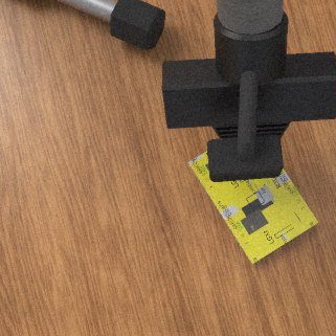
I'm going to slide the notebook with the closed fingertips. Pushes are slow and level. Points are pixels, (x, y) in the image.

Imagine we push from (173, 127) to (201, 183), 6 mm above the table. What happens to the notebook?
It slides, and turns counterclockwise by about 15° (seen from above).
